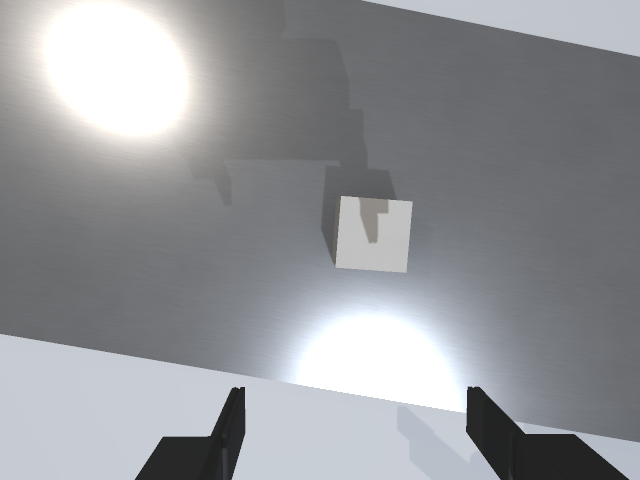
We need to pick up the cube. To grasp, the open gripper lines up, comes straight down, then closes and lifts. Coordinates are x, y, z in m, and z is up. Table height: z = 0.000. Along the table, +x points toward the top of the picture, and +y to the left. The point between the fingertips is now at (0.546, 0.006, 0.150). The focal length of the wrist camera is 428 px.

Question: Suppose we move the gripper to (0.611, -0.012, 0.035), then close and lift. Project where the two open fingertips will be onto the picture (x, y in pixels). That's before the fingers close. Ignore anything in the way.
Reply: (302, 213) and (427, 214)

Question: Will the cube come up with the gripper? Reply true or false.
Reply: true

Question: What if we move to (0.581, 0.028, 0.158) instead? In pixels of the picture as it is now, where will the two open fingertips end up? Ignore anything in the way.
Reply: (166, 312) and (406, 312)

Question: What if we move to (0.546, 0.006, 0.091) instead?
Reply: (264, 352) and (420, 352)

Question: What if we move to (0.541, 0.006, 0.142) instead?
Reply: (248, 414) and (458, 413)
